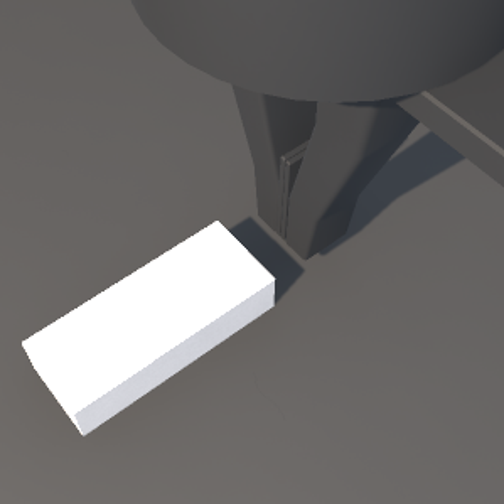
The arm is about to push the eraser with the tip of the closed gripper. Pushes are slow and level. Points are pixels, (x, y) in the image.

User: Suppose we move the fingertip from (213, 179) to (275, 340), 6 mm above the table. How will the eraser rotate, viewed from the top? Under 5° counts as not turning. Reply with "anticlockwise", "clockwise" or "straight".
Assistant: clockwise
